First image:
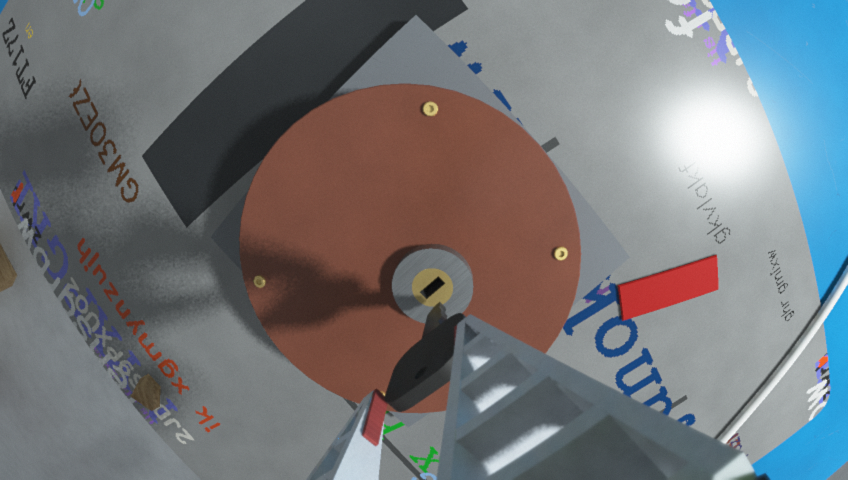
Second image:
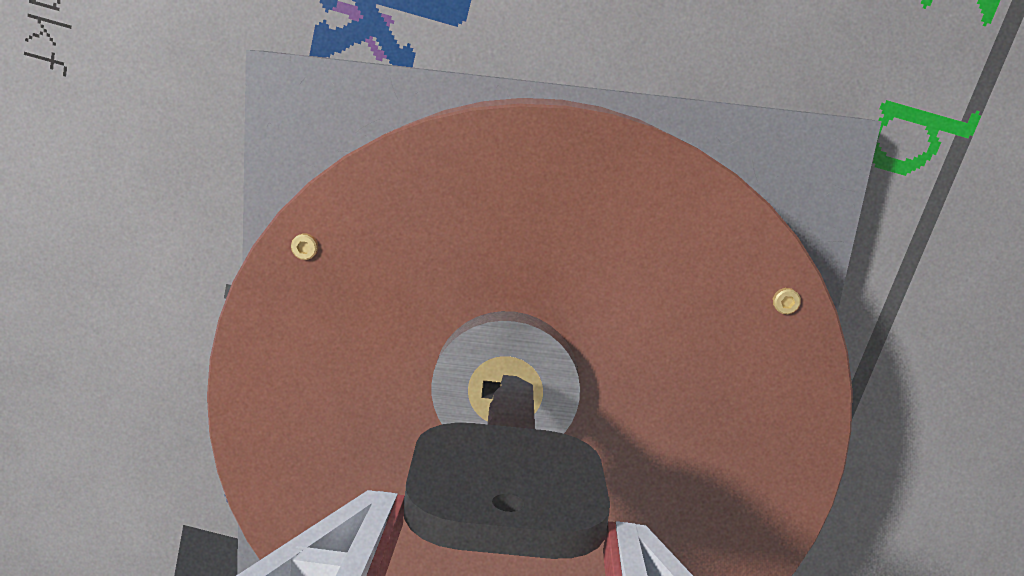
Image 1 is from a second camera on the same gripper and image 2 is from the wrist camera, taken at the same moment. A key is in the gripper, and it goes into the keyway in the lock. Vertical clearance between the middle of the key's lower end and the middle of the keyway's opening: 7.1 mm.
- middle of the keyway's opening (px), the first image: [432, 287]
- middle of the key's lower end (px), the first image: [440, 306]
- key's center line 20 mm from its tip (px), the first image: [434, 335]
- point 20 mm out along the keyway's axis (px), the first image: [428, 312]
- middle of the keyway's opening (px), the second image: [505, 391]
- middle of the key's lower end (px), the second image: [509, 382]
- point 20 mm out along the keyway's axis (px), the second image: [500, 440]
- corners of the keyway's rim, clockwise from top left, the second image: [483, 380], [529, 385], [527, 403], [481, 397]
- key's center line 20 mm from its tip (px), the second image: [508, 435]
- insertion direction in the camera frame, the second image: [0.03, -0.27, 0.96]
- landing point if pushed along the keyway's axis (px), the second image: [510, 367]
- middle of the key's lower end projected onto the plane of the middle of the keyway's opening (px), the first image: [441, 298]

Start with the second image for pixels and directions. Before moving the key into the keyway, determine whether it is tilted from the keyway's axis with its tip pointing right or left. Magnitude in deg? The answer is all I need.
2° left

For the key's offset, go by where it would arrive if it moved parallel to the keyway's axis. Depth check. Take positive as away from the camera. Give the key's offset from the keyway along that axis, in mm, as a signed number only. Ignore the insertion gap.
-4.7

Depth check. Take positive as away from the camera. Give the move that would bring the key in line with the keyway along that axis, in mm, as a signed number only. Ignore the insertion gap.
+4.7

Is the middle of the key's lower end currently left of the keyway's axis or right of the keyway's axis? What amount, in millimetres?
0.5 mm right

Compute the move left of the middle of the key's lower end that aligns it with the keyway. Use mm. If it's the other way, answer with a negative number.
0.5

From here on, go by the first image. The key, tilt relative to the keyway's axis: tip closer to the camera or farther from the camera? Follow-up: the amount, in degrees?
1° closer
